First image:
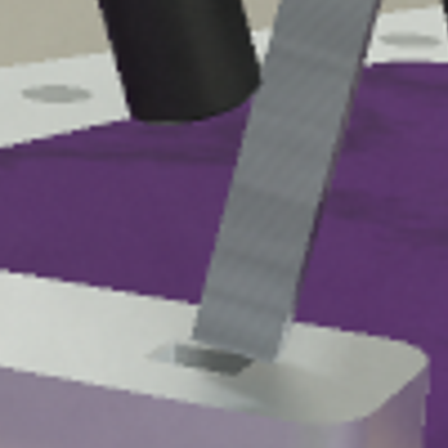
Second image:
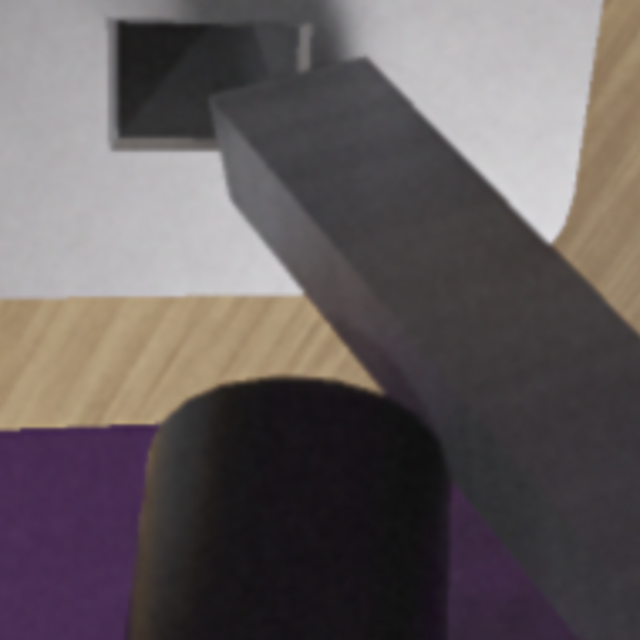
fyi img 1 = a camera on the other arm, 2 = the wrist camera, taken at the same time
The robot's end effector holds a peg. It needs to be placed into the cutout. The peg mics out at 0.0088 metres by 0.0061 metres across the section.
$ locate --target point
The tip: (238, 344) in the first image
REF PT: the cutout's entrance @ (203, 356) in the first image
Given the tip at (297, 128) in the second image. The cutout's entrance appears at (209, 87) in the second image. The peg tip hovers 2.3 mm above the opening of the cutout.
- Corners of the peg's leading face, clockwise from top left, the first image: (204, 322), (286, 348), (273, 366), (190, 339)
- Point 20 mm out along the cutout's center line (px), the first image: (210, 166)
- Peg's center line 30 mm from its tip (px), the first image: (314, 63)
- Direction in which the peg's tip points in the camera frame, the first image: [-0.26, 0.90, 0.34]
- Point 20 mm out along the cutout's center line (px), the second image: (274, 293)
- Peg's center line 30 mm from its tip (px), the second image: (550, 414)
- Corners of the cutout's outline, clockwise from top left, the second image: (116, 25), (301, 31), (295, 144), (118, 142)
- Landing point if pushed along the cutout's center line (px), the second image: (289, 106)
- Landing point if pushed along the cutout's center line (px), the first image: (237, 366)
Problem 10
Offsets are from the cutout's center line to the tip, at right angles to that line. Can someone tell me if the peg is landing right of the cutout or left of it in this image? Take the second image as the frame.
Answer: It's landing right of it.
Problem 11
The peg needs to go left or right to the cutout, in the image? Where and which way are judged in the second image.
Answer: Left
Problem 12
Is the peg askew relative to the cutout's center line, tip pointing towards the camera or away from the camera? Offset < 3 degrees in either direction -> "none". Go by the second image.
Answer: none
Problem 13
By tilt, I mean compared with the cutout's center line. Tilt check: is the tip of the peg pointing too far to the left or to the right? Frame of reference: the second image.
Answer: left
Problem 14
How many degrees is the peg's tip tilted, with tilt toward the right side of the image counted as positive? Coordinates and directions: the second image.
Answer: -11.9°
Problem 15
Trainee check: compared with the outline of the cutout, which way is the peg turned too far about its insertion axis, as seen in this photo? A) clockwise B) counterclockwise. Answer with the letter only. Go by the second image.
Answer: B
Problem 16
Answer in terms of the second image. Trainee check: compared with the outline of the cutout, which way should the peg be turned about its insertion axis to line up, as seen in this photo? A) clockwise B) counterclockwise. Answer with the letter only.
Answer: A
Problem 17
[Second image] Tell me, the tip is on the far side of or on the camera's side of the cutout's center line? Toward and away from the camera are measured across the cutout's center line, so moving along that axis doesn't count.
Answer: Far side
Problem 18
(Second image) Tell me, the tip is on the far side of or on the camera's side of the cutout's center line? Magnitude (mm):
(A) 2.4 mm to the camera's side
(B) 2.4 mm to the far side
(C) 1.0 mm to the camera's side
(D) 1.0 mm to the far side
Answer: B
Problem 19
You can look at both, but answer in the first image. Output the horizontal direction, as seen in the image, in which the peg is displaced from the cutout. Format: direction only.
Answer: right
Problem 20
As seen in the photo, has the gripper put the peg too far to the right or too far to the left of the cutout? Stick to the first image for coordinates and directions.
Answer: It has put it too far to the right.
